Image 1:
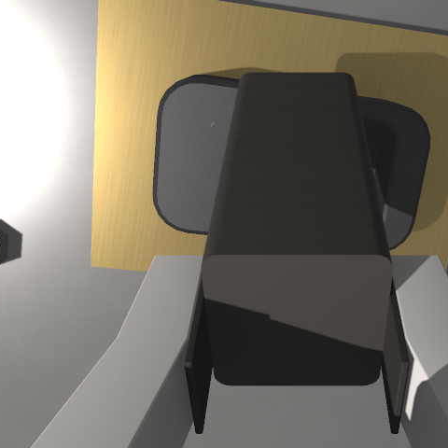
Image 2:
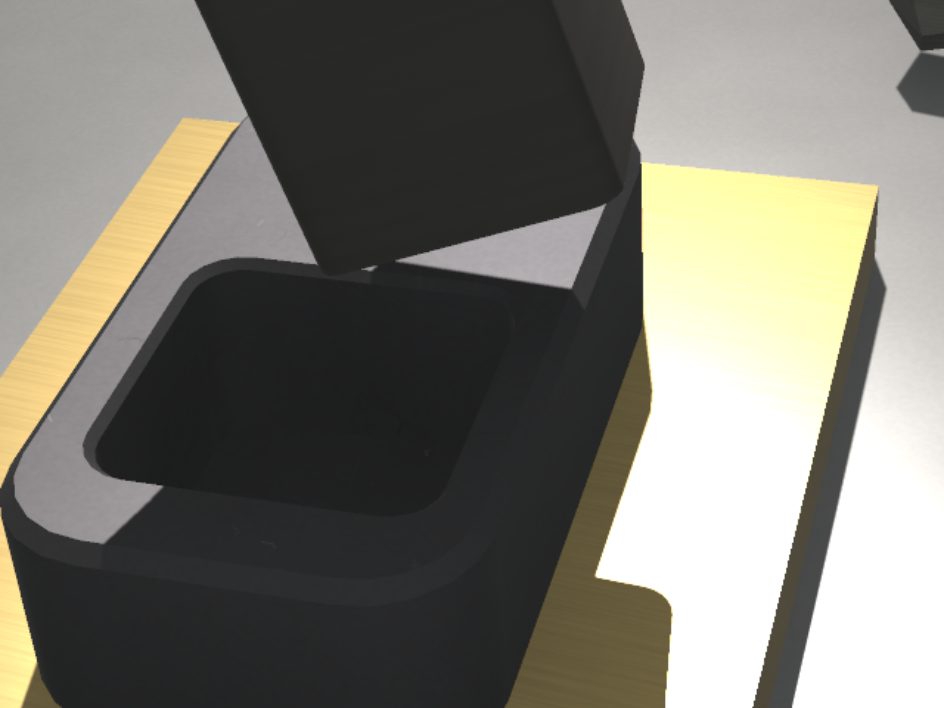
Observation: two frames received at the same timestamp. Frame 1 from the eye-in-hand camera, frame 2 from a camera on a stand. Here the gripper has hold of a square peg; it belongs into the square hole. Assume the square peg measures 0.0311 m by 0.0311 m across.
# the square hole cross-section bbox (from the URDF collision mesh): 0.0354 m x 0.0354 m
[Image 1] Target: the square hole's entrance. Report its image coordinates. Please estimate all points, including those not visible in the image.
[336, 174]
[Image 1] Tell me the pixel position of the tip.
[296, 126]
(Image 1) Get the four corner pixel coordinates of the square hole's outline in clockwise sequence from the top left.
[288, 110], [400, 125], [379, 233], [274, 221]
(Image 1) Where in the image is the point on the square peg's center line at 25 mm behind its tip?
[296, 169]
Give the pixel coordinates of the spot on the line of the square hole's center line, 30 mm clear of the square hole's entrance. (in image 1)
[351, 195]
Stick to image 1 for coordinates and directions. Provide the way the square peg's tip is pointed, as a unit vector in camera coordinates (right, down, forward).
[0.00, -0.61, 0.80]
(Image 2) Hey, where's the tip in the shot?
[486, 163]
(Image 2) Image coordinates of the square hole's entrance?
[309, 376]
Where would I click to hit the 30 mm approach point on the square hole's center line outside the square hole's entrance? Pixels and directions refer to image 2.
[276, 119]
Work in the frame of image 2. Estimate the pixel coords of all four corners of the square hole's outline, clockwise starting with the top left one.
[207, 257], [525, 293], [429, 516], [76, 466]
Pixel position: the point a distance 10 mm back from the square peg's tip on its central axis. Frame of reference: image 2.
[450, 76]
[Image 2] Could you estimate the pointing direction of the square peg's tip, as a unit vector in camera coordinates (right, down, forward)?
[0.35, 0.81, 0.47]
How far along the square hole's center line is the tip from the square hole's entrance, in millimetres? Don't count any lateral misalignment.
17 mm
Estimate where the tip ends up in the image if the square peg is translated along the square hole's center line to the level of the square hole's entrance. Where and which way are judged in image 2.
[495, 300]
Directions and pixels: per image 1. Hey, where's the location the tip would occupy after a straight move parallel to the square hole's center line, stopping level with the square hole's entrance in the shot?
[292, 120]
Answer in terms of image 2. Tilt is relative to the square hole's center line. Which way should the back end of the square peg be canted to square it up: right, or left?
It should be canted right.
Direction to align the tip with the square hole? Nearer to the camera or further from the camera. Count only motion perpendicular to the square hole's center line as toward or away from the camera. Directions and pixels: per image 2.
nearer
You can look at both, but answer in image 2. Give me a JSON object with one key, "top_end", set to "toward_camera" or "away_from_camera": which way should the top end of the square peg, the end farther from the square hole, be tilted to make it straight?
{"top_end": "toward_camera"}
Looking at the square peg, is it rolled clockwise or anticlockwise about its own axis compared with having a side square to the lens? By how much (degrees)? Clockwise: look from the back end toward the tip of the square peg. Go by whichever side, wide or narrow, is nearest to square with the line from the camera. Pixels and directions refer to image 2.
17.7° clockwise
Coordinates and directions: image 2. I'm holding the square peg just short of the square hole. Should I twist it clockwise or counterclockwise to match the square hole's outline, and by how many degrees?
Clockwise, 8.6 degrees.
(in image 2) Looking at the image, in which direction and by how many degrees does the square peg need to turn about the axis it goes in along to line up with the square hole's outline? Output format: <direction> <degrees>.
clockwise 8.6
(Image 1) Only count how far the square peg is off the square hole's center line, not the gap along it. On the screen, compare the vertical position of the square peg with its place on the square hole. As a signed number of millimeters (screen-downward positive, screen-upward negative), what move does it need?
+17 mm
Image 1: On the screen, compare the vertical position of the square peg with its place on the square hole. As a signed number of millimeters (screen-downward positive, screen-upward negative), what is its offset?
-17 mm
